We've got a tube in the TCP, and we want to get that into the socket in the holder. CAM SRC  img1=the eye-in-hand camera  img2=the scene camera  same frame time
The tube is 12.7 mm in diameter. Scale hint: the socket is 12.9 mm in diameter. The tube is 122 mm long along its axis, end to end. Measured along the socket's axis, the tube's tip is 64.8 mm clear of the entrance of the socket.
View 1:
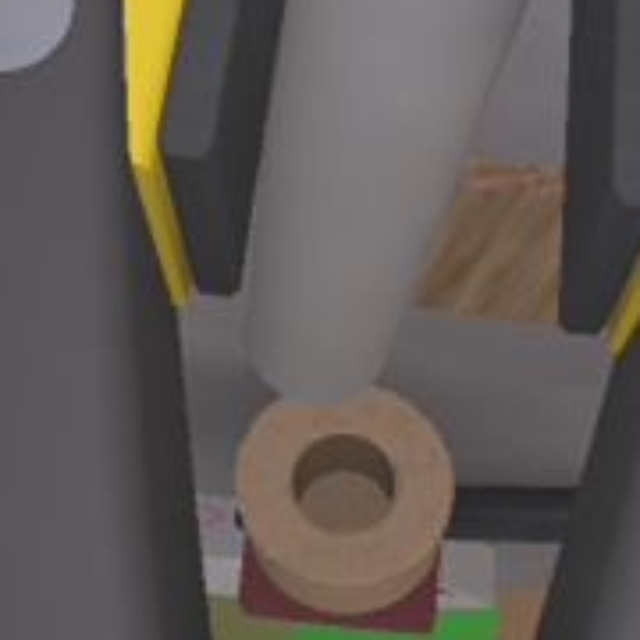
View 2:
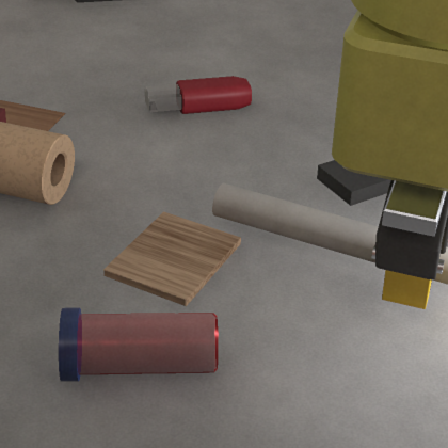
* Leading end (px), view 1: x=317, y=335
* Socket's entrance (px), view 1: x=343, y=480
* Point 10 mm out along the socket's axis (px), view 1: x=343, y=462
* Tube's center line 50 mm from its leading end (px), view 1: x=383, y=71
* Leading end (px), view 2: x=219, y=199
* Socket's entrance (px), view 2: x=59, y=170
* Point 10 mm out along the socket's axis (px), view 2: x=82, y=175
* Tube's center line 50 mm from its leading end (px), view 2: x=347, y=236
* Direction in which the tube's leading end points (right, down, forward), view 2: [-0.92, -0.25, 0.31]
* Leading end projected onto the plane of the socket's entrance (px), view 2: x=61, y=165
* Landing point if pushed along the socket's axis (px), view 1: x=327, y=487
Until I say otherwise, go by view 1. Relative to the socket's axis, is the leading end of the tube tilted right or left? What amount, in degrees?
Left, 5°
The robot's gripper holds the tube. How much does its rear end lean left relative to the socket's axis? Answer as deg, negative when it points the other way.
-5
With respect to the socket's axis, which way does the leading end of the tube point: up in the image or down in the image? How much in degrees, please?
Down, 1°
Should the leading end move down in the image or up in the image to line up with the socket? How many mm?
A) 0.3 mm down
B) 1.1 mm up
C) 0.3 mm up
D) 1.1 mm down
B
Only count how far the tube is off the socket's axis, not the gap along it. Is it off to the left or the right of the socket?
left
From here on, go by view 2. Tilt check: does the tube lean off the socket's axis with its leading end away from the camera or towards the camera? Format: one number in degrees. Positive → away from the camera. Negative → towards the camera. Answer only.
+4
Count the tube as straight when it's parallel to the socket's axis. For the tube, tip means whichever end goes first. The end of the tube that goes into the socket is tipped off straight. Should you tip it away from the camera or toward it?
toward
